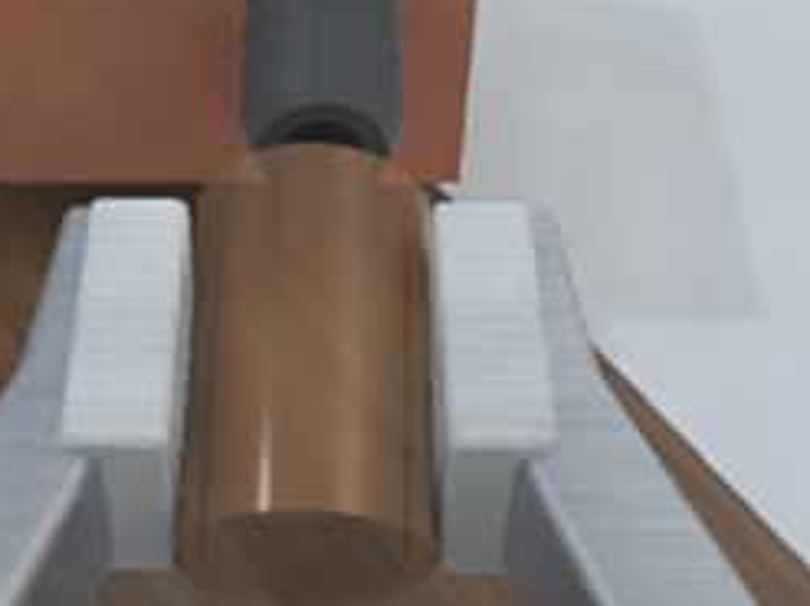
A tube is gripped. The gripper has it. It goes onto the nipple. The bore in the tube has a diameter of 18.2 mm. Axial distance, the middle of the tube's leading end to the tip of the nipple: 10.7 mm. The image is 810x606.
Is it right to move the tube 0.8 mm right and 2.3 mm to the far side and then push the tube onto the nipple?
No. Swing the tube's tail end 12.1° to the near side, pivoting on its leading end. Then make that move, and slide it straight on.
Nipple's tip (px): (322, 154)
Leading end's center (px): (314, 210)
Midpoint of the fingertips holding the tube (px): (309, 268)
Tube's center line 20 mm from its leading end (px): (308, 392)
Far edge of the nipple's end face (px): (321, 202)
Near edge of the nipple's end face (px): (322, 102)
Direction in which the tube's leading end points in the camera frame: [0.03, -0.85, 0.53]
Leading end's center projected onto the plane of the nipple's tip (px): (314, 137)
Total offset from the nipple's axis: 2.4 mm
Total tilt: 12.2°
